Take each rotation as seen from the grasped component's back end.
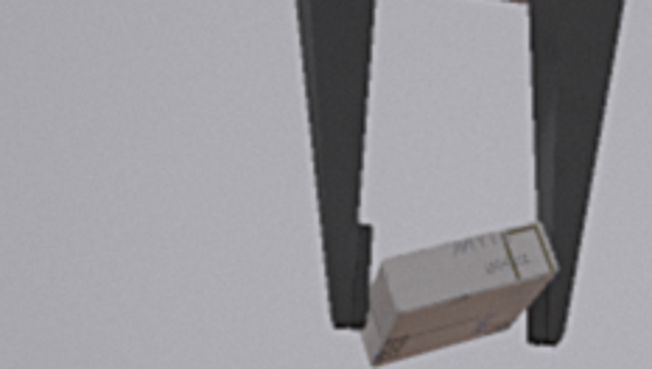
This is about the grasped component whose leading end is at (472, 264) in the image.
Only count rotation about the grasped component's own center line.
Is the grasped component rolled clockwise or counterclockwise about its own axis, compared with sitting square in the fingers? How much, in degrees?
clockwise, 21 degrees
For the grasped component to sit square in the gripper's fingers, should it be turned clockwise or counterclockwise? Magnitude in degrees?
counterclockwise, 21 degrees
